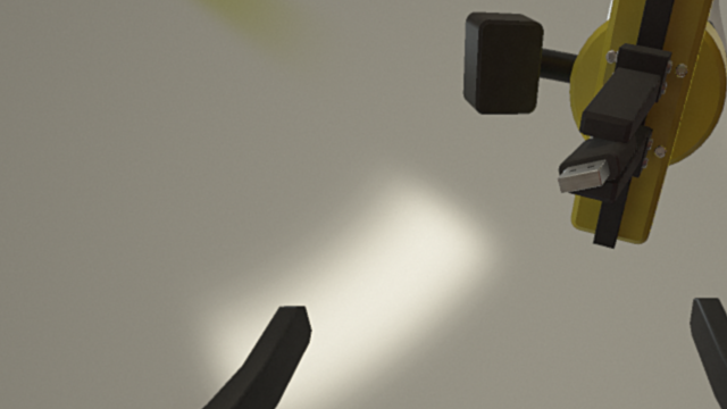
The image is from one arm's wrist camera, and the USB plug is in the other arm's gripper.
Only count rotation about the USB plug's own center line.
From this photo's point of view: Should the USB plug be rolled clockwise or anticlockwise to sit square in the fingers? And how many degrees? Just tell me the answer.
25 degrees clockwise
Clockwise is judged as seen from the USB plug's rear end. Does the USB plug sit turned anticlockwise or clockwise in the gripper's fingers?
Clockwise
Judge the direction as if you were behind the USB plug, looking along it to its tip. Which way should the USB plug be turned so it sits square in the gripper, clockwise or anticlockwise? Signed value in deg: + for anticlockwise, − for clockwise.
25
